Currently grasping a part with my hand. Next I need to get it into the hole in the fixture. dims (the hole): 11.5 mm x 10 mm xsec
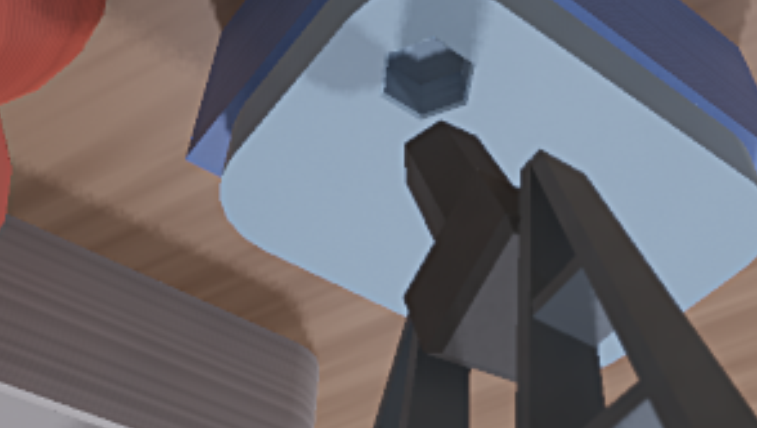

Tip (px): (441, 159)
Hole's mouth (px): (427, 79)
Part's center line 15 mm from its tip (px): (475, 215)
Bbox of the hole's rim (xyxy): [384, 42, 470, 115]
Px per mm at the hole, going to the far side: 6.7
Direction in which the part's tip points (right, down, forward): [-0.28, -0.38, 0.88]
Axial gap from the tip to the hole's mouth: 11 mm
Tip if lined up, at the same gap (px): (428, 133)
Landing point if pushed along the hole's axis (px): (438, 104)
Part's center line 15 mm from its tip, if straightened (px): (445, 253)

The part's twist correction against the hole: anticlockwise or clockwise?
The twist correction is clockwise.

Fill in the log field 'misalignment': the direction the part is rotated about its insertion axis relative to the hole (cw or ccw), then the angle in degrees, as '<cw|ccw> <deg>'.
ccw 6.6

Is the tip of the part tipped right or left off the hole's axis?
Left

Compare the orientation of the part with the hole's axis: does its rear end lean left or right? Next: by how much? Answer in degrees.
12.4° right

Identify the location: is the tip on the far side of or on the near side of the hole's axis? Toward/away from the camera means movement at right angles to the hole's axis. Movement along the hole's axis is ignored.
Far side

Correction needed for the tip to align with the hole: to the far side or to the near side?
Near side

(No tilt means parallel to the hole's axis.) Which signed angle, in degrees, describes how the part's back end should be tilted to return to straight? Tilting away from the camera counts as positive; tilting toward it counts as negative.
+16.8°
